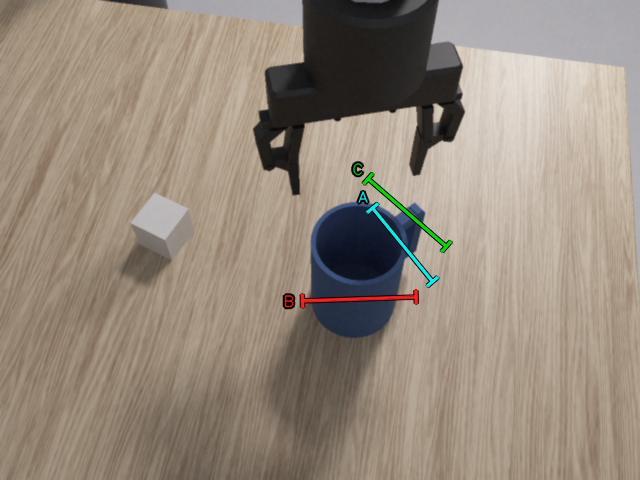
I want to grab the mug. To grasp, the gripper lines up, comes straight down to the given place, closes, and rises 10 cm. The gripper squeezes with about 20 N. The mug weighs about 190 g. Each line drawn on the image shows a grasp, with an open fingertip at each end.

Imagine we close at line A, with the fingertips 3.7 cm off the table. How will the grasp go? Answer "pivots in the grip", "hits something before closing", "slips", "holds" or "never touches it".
holds

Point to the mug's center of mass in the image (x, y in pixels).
(361, 271)
